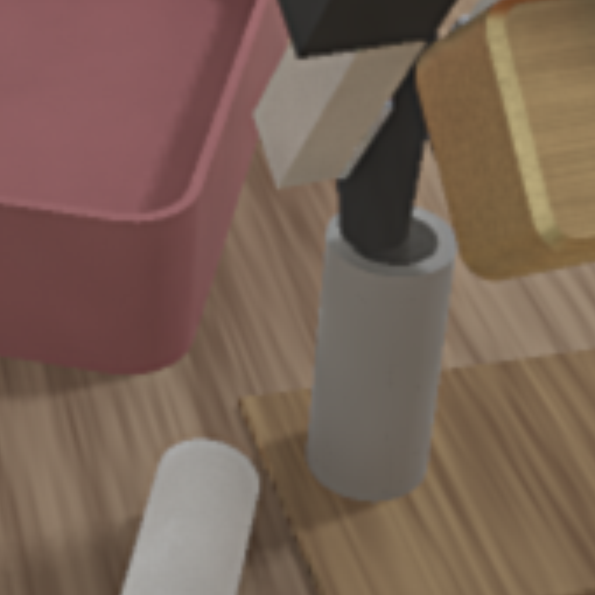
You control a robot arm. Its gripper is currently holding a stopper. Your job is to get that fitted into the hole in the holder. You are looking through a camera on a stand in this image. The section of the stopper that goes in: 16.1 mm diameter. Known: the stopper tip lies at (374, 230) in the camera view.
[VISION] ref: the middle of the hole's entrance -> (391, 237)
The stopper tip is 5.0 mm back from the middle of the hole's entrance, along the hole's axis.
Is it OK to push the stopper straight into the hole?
Not yet. Move the stopper 3.2 mm to the right and 5.5 mm further from the camera. Then slide it straight in.
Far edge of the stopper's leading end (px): (376, 209)
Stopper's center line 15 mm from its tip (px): (378, 159)
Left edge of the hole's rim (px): (344, 232)
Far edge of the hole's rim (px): (394, 211)
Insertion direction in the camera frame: [-0.03, 0.86, 0.51]
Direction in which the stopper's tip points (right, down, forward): [0.01, 0.85, 0.52]
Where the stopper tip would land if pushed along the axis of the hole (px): (371, 253)
